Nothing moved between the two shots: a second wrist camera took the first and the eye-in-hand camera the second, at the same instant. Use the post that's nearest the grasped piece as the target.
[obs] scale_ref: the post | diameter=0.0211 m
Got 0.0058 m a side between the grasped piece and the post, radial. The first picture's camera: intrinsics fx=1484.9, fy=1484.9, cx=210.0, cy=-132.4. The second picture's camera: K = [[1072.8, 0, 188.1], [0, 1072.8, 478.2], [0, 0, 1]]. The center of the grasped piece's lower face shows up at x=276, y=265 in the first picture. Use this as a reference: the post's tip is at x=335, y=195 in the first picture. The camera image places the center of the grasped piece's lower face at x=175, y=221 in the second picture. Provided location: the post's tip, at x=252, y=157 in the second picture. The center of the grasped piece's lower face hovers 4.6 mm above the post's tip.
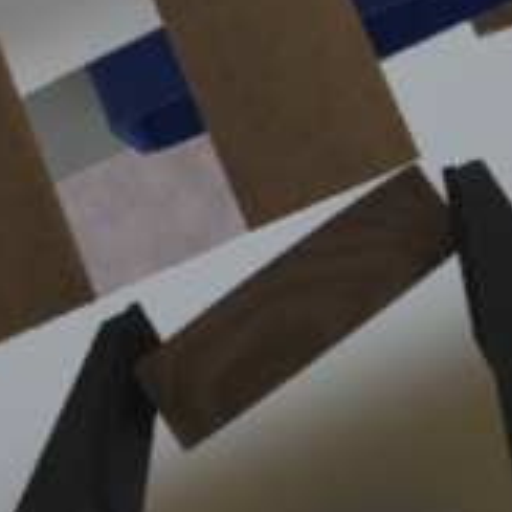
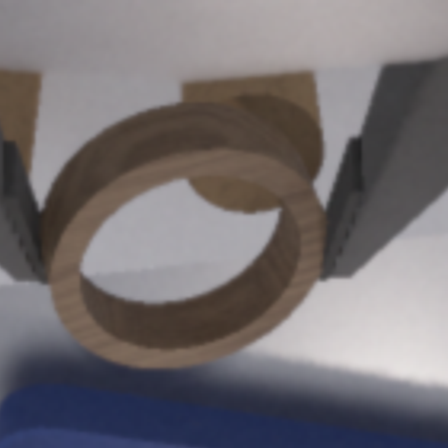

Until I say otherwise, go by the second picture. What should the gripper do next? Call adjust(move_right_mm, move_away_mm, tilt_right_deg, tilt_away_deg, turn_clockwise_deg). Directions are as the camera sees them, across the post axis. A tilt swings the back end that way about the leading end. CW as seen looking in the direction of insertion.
adjust(11.8, -7.5, -13, -1, 0)
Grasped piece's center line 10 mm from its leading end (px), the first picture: x=326, y=338
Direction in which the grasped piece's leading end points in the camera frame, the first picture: [-0.57, -0.77, 0.27]
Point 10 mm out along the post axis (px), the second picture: x=256, y=201
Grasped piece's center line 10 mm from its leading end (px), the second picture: x=190, y=266
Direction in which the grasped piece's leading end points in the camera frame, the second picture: [-0.23, -0.79, 0.57]
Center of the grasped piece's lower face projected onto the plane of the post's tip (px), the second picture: x=175, y=201
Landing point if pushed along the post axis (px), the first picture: x=261, y=228
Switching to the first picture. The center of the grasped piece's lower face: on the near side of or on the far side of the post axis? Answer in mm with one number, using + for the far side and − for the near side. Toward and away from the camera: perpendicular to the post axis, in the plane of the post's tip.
10
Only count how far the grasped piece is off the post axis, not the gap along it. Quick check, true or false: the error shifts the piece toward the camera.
False
